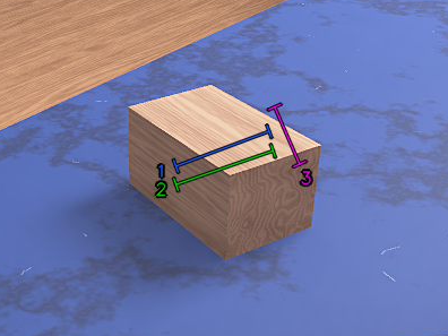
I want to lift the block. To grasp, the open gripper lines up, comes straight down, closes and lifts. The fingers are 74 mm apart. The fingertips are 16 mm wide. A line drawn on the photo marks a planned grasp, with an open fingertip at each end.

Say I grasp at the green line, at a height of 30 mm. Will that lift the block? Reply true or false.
true
